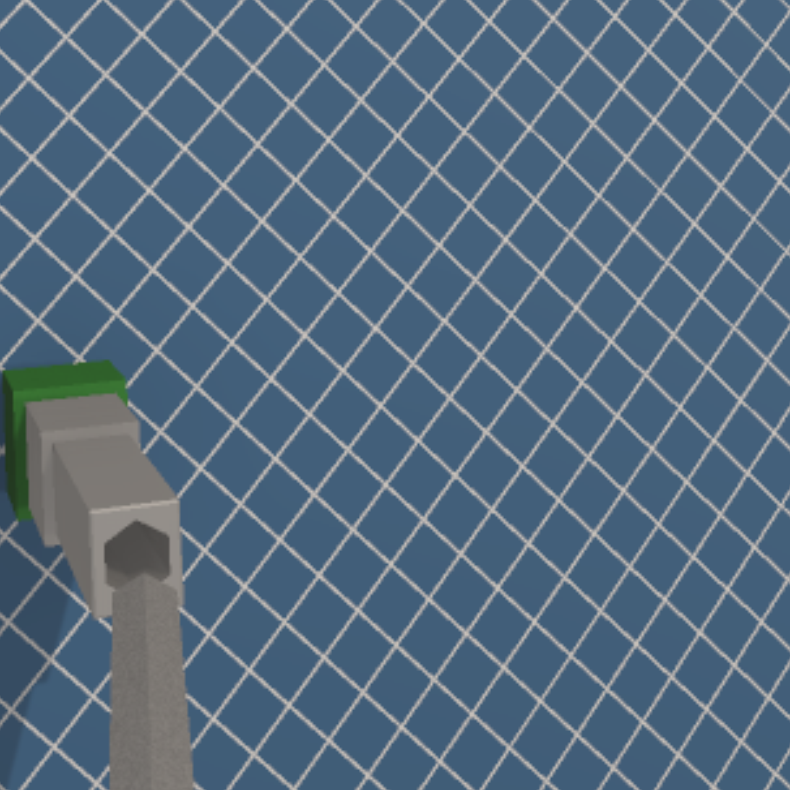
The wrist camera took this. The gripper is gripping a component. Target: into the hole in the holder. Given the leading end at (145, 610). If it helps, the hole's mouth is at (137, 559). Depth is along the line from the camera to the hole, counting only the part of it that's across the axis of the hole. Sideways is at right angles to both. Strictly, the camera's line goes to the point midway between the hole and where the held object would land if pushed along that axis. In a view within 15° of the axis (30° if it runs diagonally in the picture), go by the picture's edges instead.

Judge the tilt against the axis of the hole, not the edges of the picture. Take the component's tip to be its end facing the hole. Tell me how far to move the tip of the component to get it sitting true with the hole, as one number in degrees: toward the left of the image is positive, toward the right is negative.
14.3°
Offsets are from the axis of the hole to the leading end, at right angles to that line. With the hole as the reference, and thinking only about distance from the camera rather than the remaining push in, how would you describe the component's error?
Closer to the camera than the target
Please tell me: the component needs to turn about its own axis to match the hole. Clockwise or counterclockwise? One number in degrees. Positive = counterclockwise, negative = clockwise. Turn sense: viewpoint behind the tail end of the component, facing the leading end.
0.0
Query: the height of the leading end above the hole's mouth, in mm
19.4
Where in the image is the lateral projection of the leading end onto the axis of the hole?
(172, 619)
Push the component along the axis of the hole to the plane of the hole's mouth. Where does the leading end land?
(113, 551)
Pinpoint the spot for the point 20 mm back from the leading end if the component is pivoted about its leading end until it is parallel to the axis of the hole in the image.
(188, 688)
